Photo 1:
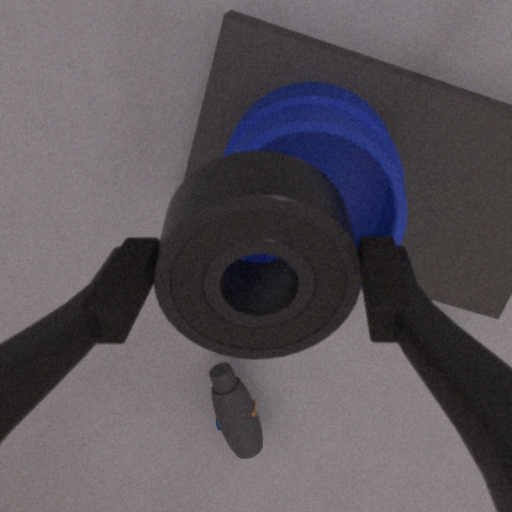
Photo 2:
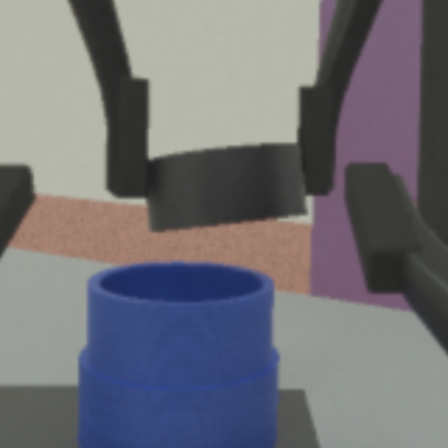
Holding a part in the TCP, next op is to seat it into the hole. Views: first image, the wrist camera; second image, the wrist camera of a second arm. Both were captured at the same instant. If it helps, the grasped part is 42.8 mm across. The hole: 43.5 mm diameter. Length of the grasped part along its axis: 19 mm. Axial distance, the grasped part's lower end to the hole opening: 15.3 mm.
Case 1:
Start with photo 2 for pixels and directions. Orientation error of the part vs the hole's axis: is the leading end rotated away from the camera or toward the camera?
toward

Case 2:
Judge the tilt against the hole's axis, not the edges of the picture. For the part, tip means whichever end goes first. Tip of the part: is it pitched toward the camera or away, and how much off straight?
Toward, 9°

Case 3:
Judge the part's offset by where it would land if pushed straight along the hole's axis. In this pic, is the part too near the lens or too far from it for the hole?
Too far

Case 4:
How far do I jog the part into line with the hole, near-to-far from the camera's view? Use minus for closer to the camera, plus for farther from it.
-1.6 mm

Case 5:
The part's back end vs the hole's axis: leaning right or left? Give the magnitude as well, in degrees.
left, 8 degrees

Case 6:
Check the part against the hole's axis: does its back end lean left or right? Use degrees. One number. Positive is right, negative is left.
-8

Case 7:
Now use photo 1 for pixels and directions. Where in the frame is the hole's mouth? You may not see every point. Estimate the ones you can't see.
(310, 217)

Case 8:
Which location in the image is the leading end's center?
(258, 234)

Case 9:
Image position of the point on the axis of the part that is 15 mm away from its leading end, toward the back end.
(259, 274)

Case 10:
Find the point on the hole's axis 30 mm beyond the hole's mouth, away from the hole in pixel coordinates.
(310, 271)

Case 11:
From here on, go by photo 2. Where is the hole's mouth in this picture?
(182, 280)

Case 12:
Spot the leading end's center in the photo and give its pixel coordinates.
(228, 223)

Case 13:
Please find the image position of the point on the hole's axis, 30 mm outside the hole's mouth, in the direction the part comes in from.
(184, 168)

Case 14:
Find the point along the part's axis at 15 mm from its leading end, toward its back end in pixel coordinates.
(222, 168)

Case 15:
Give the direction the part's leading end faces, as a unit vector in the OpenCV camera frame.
[0.11, 0.99, -0.06]

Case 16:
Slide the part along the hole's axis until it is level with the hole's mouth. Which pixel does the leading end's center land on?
(227, 279)

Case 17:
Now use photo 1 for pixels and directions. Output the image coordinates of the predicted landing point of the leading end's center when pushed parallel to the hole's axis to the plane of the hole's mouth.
(263, 210)
